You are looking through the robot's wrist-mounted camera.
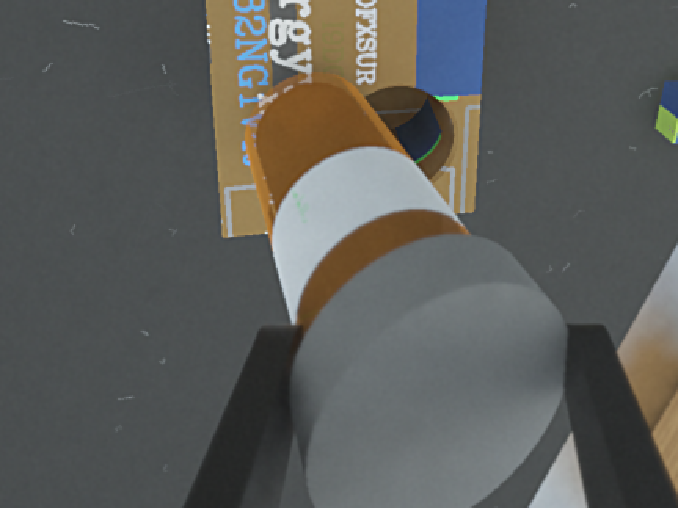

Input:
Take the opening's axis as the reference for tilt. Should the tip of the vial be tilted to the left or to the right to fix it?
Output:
The tip should be tilted to the right.
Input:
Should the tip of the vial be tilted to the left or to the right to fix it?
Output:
The tip should be tilted to the right.
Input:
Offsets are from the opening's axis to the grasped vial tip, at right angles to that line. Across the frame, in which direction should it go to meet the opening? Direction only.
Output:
right
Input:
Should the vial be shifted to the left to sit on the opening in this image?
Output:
No
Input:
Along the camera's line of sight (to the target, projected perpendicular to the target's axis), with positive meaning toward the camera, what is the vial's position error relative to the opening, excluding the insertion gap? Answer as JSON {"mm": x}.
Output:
{"mm": 10.2}
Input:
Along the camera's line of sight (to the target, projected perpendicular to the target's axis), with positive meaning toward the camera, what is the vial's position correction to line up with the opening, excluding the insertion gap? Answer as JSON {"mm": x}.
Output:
{"mm": -10.2}
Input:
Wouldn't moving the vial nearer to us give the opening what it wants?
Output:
No
